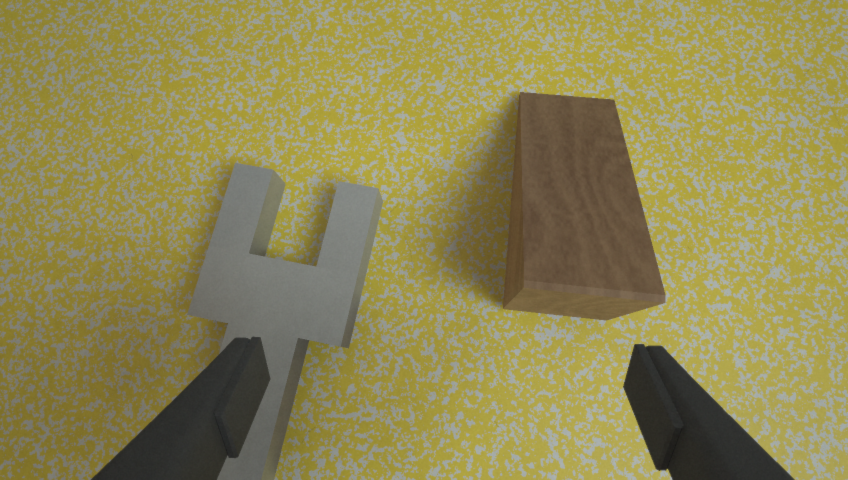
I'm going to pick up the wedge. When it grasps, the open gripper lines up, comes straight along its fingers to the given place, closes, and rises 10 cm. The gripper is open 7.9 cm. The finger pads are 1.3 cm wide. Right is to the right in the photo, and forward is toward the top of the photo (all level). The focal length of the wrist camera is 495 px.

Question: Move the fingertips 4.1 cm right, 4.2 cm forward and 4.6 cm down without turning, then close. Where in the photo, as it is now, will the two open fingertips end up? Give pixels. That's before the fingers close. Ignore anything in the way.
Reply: (448, 229) and (693, 231)

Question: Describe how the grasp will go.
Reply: It's held firmly, and lifts cleanly.
